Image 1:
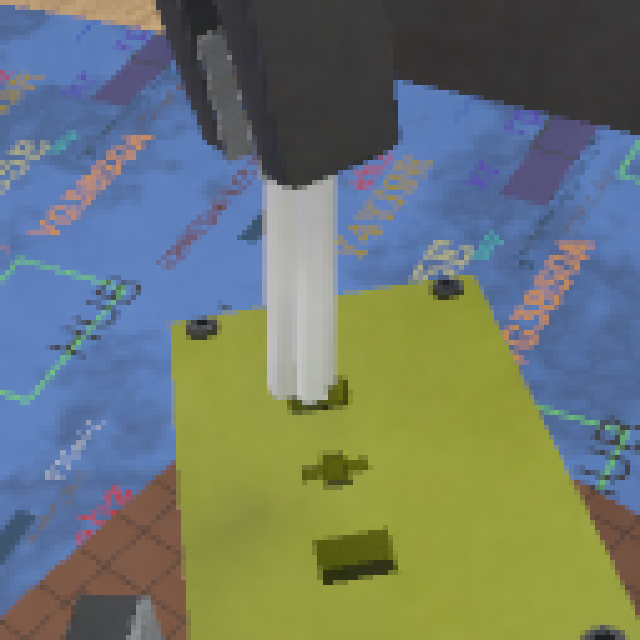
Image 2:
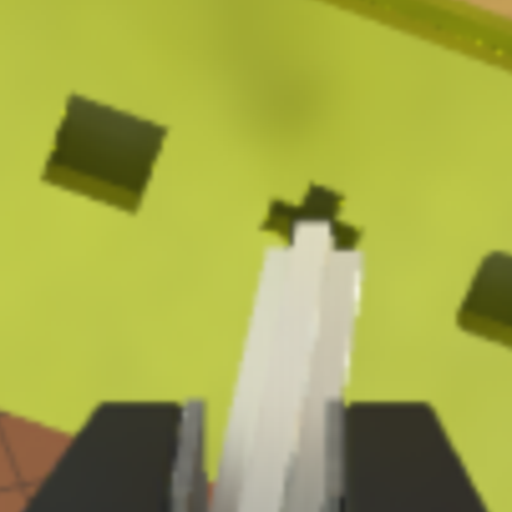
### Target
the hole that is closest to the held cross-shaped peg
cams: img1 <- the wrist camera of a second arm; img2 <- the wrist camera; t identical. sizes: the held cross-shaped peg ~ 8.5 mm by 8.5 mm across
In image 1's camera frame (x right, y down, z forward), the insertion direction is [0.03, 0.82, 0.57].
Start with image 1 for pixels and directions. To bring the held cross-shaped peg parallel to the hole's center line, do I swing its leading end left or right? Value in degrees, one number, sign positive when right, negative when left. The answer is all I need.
+6
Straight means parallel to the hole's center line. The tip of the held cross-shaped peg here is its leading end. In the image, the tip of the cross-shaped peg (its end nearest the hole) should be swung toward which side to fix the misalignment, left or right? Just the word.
right
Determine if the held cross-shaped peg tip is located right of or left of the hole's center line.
Left
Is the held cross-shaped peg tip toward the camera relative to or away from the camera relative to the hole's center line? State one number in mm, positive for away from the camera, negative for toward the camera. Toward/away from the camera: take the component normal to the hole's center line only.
-0.1
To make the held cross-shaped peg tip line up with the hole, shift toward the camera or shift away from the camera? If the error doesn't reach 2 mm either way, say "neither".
neither
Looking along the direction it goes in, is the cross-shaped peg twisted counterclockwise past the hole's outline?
Yes.
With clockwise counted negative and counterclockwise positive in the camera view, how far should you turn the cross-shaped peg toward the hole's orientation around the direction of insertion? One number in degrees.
-21°
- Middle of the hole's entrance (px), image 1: (334, 468)
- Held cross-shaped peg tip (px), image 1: (301, 387)
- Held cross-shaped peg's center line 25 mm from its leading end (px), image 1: (299, 215)
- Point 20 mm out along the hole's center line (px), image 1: (316, 342)
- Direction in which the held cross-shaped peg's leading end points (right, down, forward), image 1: [-0.08, 0.83, 0.55]
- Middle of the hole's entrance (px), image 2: (311, 229)
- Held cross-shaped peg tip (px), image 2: (314, 264)
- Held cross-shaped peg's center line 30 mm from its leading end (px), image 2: (278, 458)
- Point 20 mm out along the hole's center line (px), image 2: (299, 322)
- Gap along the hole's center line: 13.6 mm
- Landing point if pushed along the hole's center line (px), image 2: (321, 204)
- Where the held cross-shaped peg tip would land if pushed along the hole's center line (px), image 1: (314, 472)
